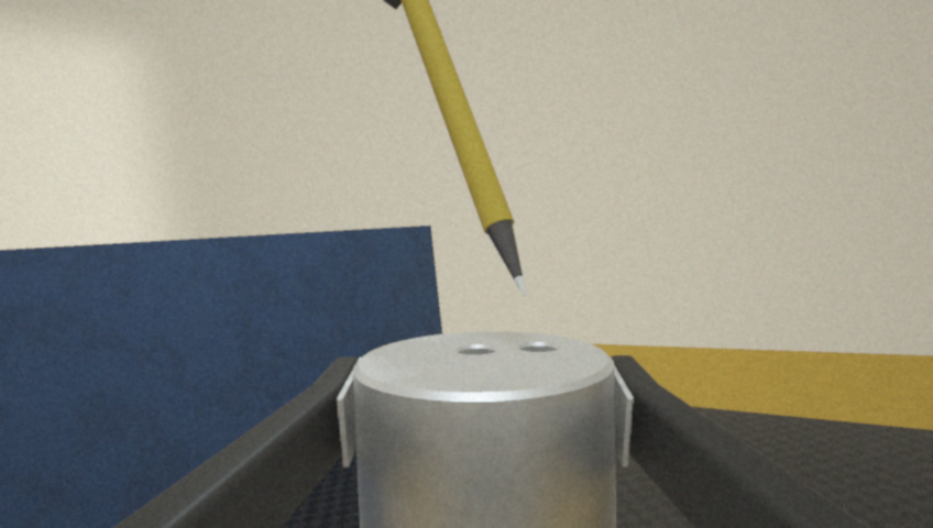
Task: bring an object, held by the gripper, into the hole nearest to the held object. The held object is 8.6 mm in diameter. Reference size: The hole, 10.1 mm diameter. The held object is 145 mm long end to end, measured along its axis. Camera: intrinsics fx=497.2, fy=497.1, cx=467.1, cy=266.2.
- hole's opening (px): [538, 346]
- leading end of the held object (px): [524, 296]
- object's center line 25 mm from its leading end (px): [493, 212]
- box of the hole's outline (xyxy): [519, 342, 557, 351]
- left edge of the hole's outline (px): [519, 347]
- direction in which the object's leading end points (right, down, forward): [0.30, 0.89, -0.33]
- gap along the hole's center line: 14.0 mm
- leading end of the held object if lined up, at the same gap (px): [537, 294]
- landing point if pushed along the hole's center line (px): [526, 350]
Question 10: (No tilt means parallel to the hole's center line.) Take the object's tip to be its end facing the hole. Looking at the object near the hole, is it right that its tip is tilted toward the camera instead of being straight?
Yes
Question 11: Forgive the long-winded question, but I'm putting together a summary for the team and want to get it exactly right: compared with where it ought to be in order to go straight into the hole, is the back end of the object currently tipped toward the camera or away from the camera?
Away
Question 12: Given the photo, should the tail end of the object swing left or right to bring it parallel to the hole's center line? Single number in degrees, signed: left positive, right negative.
-19
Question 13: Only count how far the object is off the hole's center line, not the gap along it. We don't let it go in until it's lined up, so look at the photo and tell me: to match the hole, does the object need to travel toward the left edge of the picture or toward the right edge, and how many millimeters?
Toward the right edge, 3.2 mm
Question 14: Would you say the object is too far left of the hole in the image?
Yes
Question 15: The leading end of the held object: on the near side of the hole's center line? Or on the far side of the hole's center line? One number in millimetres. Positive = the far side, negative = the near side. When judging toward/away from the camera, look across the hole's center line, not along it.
-3.7
